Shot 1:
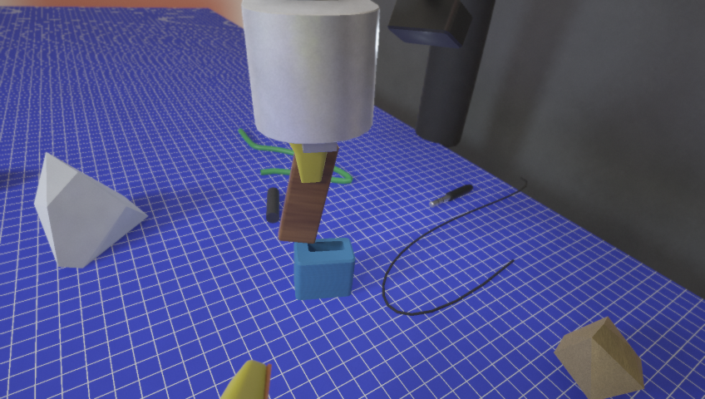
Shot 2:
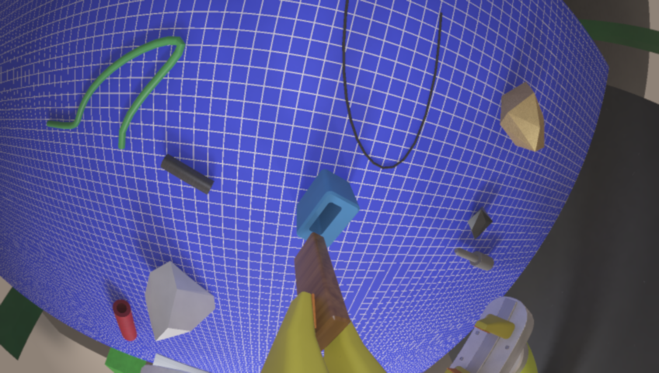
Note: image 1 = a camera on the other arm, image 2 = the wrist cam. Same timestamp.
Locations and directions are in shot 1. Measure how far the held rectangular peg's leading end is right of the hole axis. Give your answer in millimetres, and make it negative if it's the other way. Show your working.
Leading end at (296, 239), hole at (326, 246)
Gap along the axis ≈ 8.1 mm
Pushed straight in, it lands at (296, 247)
Its miss has a component of 29.8 px left
Scale that way ≈ 1.36 px/mm
Offset = 29.8 / 1.36 = 21.9 mm
Answer: -21.9
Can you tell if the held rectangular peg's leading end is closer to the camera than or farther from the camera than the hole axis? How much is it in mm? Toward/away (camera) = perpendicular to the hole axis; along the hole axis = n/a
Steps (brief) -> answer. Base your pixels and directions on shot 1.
Shot 1: leading end at (296, 239), hole at (326, 246)
Shot 2: leading end at (308, 248), hole at (325, 219)
Let g be the gap along the axis, d the offset away from shot 1's camera, and s the offset to the right in shot 1
s ≈ -21.9 mm
In shot 1 it looks 3.7 mm out along the axis: 0.76 g + 0.65 d + 0.03 s = 3.7
In shot 2 it looks 17.9 mm out along the axis: 0.59 g - 0.62 d - 0.53 s = 17.9
Solving: g = 7.9 mm, d = -2.6 mm
Answer: Closer, 2.6 mm
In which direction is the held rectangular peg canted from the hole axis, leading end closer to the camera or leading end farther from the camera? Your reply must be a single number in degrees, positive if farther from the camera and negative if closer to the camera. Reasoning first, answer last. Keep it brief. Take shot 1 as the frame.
Leading end at (296, 239)
30 mm back along its center line: (304, 203)
If it were straight, that would be at (296, 204)
The difference has a component of 1.9 px farther from the camera
At about 0.83 px/mm, that's 1.9 / 0.83 = 2.3 mm
Its rear end leans asin(2.3 / 30) = 4° that way, so its leading end points closer to the camera
Answer: -4
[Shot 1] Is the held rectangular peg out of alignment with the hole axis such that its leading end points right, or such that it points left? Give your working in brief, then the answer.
Leading end at (296, 239)
30 mm back along its center line: (304, 203)
If it were straight, that would be at (296, 204)
The difference has a component of 7.4 px right
At about 1.48 px/mm, that's 7.4 / 1.48 = 5.0 mm
Its rear end leans asin(5.0 / 30) = 10° that way, so its leading end points left
Answer: Left
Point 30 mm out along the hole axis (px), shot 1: (328, 213)
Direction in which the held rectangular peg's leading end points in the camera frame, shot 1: [-0.25, 0.85, 0.46]
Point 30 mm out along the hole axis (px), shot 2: (330, 249)
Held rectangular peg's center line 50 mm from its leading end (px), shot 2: (318, 297)
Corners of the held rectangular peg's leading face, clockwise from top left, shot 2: (312, 232), (322, 237), (304, 263), (295, 258)
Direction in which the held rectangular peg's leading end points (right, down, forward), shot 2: [-0.17, -0.30, 0.94]
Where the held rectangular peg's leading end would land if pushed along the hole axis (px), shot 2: (307, 240)
